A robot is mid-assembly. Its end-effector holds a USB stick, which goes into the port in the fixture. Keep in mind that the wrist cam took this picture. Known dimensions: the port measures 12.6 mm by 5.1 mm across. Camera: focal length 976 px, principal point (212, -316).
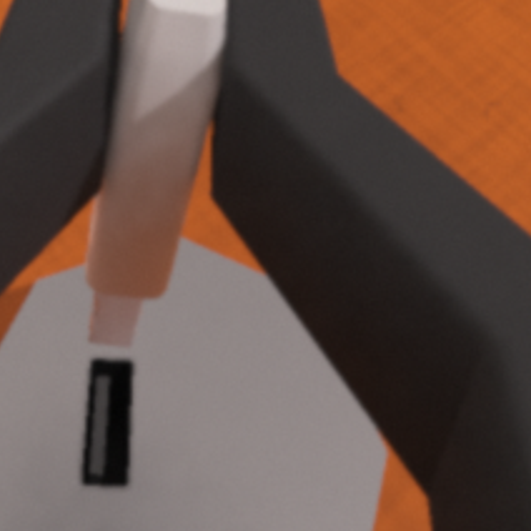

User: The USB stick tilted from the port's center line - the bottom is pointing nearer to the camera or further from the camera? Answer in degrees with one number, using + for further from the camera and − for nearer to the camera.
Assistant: 0
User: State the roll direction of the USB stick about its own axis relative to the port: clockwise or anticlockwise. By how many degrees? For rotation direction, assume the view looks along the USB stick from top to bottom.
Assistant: clockwise, 2°
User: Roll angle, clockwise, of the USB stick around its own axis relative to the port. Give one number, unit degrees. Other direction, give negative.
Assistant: 2
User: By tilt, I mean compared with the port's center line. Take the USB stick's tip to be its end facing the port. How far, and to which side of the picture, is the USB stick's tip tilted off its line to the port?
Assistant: 3° to the left
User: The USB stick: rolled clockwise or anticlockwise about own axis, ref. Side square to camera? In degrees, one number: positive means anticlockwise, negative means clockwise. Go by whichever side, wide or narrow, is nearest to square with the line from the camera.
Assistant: 6
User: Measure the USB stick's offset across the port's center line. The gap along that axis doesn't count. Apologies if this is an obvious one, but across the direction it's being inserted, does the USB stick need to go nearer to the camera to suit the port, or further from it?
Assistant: nearer
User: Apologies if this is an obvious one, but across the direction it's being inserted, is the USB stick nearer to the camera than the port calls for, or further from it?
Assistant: further
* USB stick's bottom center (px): (116, 285)
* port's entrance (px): (108, 419)
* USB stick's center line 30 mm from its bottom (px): (161, 79)
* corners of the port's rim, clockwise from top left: (90, 358), (133, 360), (128, 487), (80, 486)
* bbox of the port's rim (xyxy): [80, 358, 133, 487]
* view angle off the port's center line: 27°
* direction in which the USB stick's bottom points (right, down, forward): [-0.18, 0.88, 0.44]
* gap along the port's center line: 21.6 mm
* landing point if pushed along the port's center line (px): (99, 403)
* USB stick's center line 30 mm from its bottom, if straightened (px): (146, 78)
